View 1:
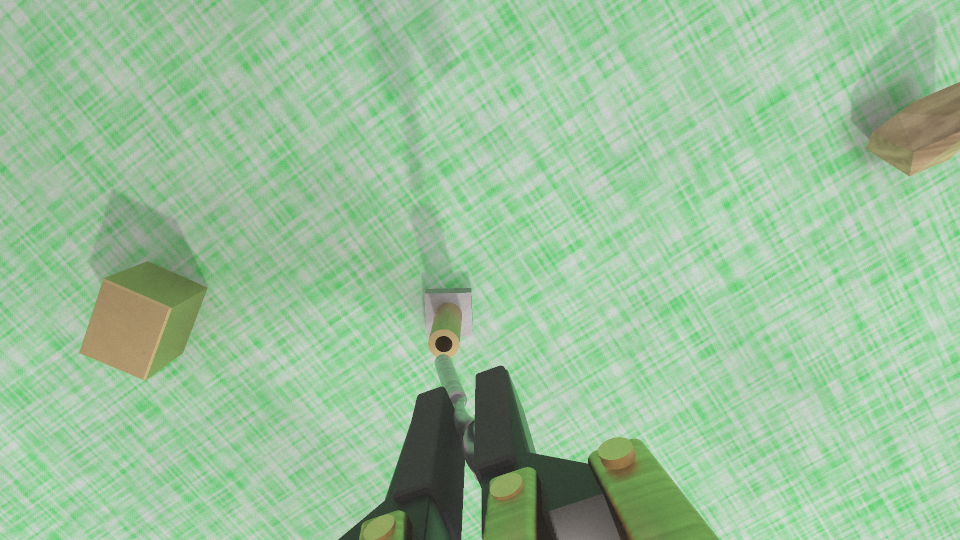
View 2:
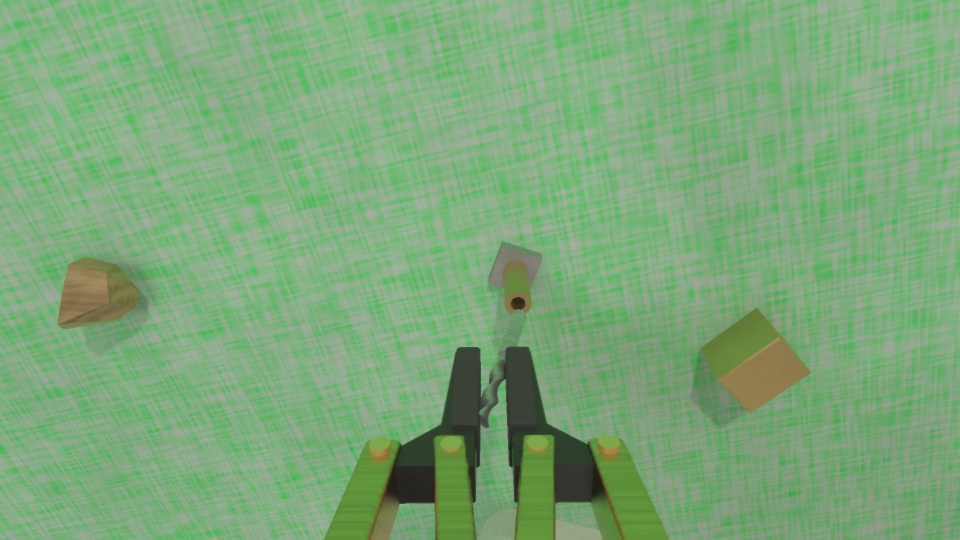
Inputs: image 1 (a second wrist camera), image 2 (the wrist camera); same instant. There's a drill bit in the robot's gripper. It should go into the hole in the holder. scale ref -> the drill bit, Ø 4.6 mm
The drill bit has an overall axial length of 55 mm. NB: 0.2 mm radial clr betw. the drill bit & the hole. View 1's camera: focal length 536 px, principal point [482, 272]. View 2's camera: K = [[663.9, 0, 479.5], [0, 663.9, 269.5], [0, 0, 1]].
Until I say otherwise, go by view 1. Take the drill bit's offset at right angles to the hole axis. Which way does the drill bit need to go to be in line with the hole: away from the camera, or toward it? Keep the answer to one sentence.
It needs to go toward the camera.
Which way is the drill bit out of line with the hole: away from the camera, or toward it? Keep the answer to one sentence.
It is out of line away from the camera.
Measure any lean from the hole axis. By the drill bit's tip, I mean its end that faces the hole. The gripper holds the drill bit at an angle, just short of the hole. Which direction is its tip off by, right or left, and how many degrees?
Left, 10.7 degrees
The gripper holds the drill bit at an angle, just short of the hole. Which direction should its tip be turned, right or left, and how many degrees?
Right, 10.7 degrees
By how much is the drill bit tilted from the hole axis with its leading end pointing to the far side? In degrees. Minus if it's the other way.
4.9
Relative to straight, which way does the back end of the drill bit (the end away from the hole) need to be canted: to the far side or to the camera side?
Far side
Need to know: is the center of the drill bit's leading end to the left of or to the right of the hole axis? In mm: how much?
1 mm right
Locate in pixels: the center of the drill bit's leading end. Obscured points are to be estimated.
[442, 361]
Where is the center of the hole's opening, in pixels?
[443, 344]
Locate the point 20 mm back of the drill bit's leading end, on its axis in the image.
[454, 392]
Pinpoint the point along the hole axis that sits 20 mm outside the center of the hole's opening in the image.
[438, 374]
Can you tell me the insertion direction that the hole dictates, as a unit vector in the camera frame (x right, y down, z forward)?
[0.00, -0.25, 0.97]
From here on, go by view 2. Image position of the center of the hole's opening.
[518, 303]
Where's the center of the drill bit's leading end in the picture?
[519, 315]
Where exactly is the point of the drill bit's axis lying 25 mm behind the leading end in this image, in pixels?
[505, 356]
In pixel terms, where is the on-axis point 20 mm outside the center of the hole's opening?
[520, 335]
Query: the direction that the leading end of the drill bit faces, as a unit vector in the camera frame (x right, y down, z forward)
[0.21, -0.40, 0.89]
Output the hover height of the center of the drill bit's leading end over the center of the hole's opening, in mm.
10
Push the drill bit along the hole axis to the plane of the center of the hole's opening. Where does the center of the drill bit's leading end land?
[518, 300]
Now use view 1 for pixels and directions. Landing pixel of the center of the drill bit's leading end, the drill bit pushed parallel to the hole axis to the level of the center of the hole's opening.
[445, 347]
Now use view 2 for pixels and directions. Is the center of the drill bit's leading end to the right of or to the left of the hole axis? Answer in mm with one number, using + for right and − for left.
0
